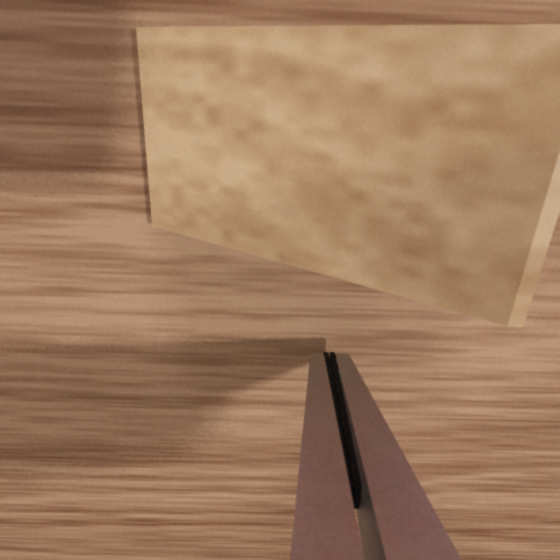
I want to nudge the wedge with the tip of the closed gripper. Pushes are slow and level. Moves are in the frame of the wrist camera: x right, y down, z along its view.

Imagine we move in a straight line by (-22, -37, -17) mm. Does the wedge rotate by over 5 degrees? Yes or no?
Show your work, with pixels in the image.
The push goes from (328, 360) to (208, 164).
In the image, it goes mostly up.
The center of mass is at (353, 153). Projected to the push's height, it's at (347, 147).
The push's line passes left of the center of mass.
Pushing up, left of the center of mass, turns it clockwise.
Answer: Yes

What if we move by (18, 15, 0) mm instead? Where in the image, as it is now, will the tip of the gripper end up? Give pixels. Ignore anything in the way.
(413, 432)
